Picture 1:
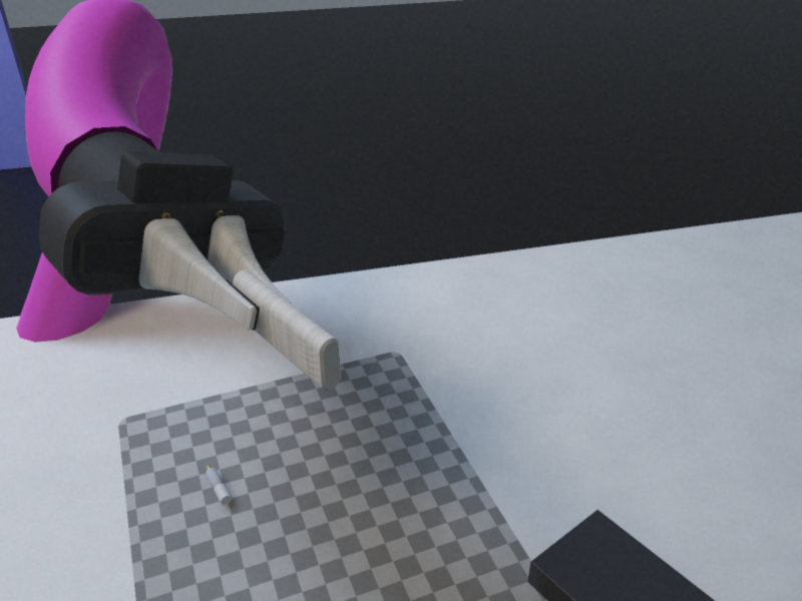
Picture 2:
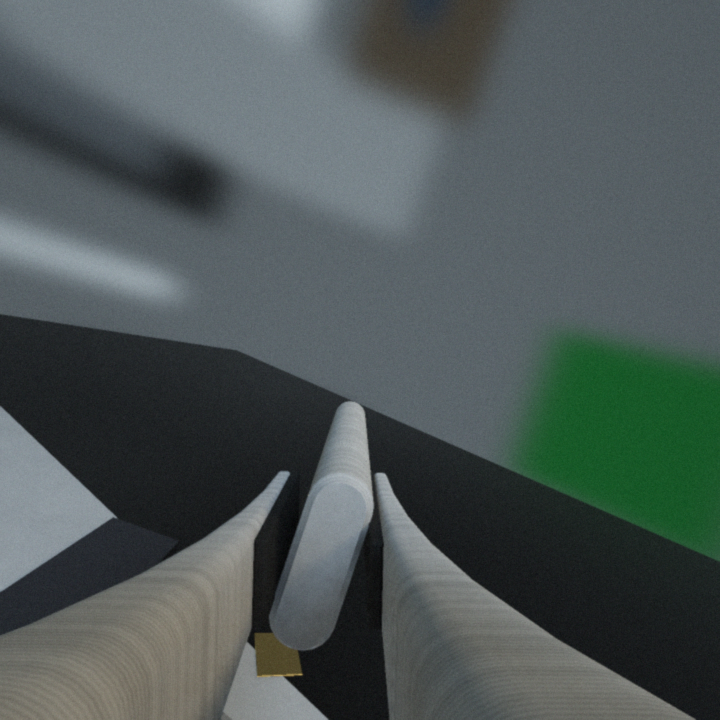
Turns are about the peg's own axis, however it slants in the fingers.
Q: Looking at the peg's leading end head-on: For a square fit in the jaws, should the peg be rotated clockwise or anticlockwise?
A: Clockwise
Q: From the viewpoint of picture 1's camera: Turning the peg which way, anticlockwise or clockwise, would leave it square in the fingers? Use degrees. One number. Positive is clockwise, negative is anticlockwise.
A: 17
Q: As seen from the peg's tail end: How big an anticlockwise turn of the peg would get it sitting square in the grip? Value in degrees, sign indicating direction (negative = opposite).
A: 17
